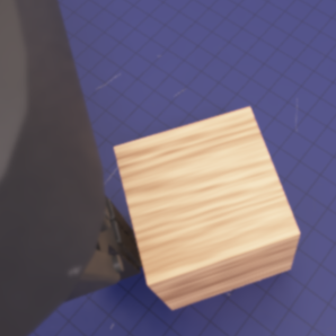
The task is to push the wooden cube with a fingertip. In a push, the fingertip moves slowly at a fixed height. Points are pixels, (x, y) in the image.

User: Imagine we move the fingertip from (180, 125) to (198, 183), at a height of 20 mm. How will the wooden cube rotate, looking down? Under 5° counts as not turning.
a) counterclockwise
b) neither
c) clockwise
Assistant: b
